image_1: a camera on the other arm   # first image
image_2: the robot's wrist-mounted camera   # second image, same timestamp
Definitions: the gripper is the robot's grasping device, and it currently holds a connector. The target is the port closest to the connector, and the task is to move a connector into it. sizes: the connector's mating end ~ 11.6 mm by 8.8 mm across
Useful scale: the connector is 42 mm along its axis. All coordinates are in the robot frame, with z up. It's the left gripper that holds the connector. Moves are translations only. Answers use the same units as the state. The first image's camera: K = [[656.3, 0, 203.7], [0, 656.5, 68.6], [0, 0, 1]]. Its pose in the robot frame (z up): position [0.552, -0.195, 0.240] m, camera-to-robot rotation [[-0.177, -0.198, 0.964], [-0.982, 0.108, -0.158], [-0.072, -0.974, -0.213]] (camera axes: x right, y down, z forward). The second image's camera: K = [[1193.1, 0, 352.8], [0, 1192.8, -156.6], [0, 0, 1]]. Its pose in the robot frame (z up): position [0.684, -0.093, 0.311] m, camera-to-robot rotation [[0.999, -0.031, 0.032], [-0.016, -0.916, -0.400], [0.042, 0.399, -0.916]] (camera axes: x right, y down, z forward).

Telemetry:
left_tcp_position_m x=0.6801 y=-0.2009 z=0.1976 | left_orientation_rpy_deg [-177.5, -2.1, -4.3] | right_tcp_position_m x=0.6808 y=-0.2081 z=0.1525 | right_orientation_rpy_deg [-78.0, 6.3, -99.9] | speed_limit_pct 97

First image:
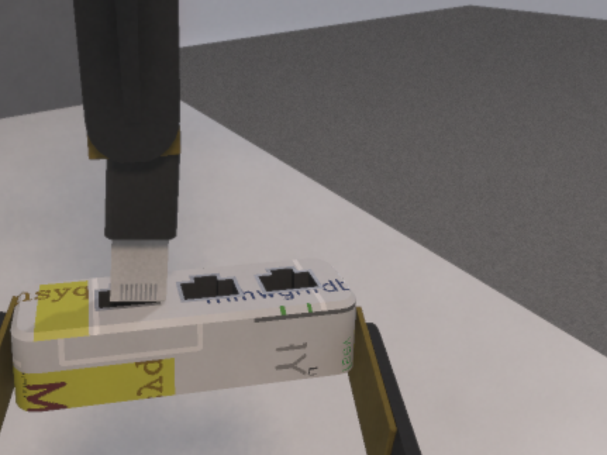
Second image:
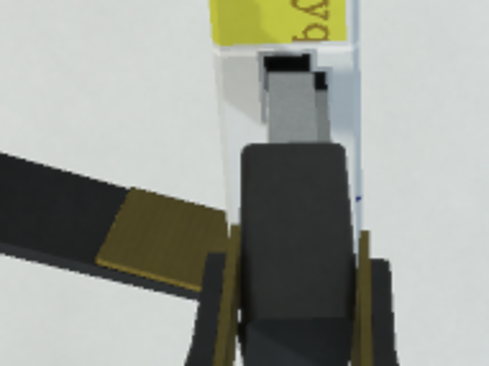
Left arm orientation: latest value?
[-177.5, -2.1, -4.3]
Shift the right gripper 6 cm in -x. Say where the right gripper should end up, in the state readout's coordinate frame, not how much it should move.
x=0.6208 y=-0.2081 z=0.1525
